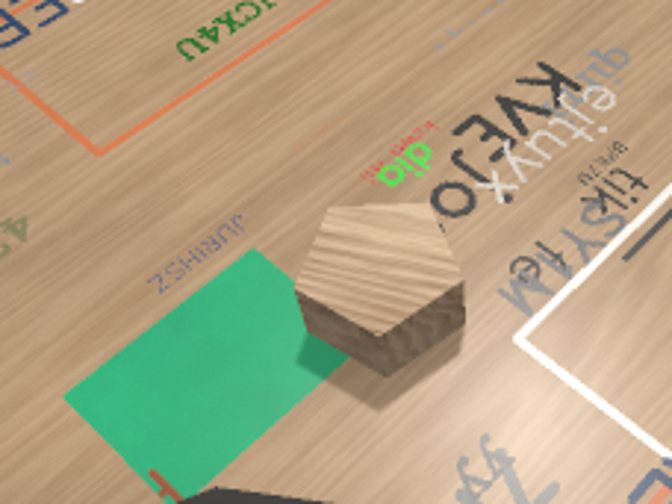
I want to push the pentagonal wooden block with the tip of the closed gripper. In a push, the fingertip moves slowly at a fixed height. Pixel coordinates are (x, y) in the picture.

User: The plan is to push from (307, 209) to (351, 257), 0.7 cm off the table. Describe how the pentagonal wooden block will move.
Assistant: It slides along with almost no turn.
